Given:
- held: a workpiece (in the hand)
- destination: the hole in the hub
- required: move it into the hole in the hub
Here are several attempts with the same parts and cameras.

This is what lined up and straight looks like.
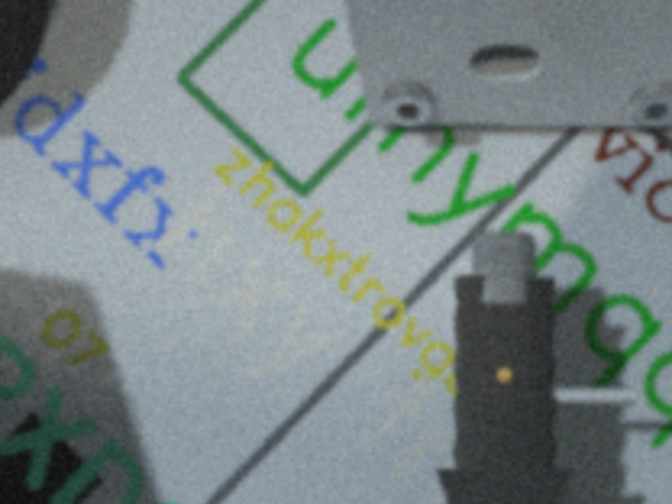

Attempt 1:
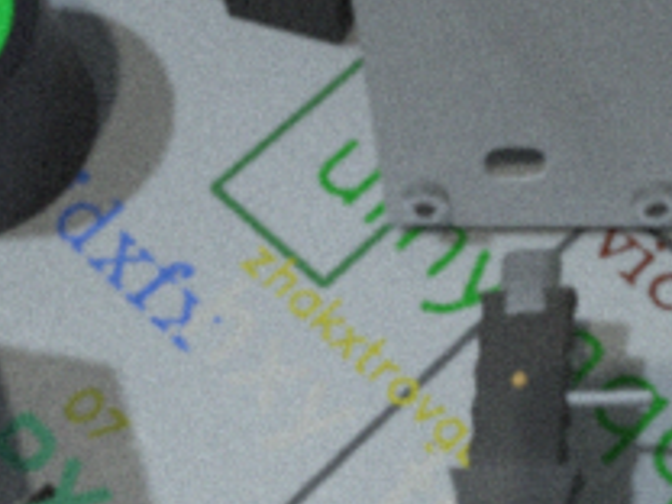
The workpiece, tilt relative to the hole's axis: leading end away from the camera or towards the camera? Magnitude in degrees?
Towards, 3°
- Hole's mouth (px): (515, 164)

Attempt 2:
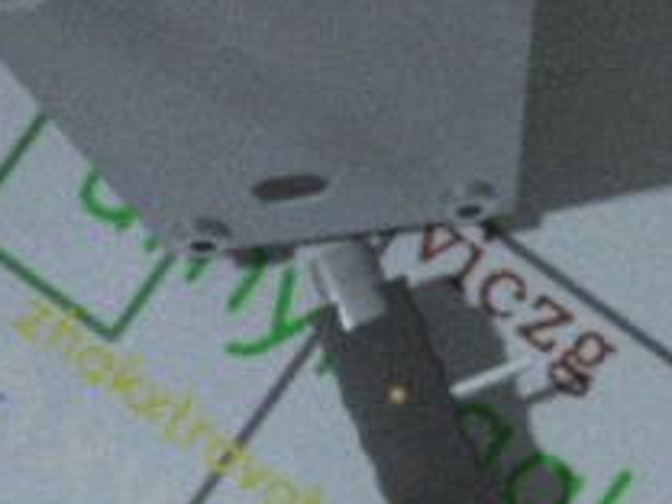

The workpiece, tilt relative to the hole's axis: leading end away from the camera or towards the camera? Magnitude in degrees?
Towards, 3°
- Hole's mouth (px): (291, 190)

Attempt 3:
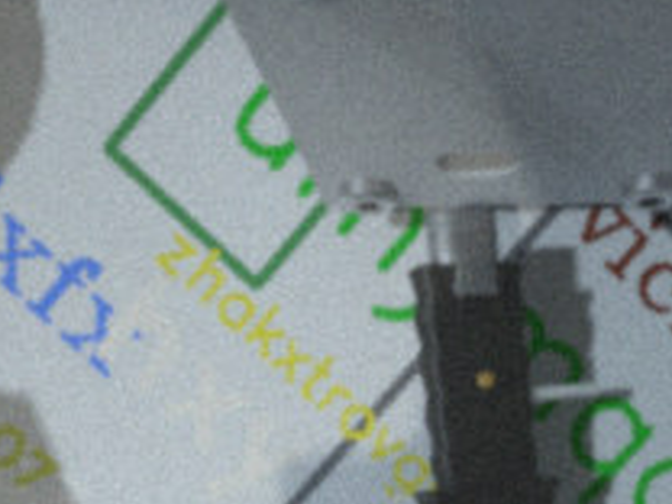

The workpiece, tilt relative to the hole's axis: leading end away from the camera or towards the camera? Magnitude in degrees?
Towards, 5°
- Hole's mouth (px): (476, 164)
